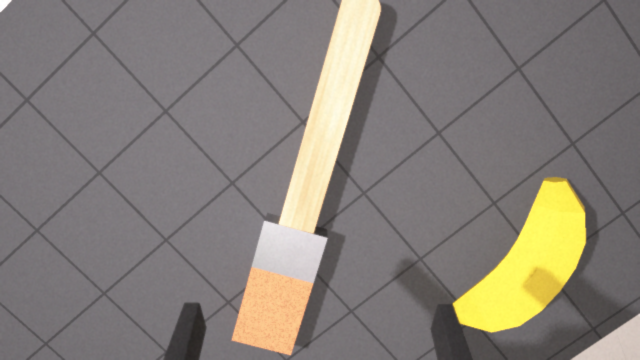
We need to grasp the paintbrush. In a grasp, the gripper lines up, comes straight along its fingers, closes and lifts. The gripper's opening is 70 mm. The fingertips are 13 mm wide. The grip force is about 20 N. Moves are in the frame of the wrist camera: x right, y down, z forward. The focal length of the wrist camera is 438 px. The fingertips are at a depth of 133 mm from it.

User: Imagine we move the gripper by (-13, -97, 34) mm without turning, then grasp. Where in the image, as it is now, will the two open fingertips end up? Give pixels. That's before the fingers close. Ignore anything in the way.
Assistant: (194, 34) and (377, 35)

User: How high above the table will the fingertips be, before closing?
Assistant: 45 mm

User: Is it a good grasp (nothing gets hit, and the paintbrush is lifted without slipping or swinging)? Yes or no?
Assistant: No

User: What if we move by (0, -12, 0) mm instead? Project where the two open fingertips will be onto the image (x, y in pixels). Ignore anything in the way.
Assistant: (203, 276) and (433, 277)

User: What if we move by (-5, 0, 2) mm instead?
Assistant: (187, 314) and (414, 315)

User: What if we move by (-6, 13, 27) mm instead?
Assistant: (206, 328) and (398, 329)

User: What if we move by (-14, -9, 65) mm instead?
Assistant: (211, 251) and (366, 252)

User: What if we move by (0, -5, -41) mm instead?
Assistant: (151, 352) and (484, 354)

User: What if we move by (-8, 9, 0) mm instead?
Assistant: (177, 346) and (407, 348)

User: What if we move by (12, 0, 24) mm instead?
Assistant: (254, 294) and (448, 296)
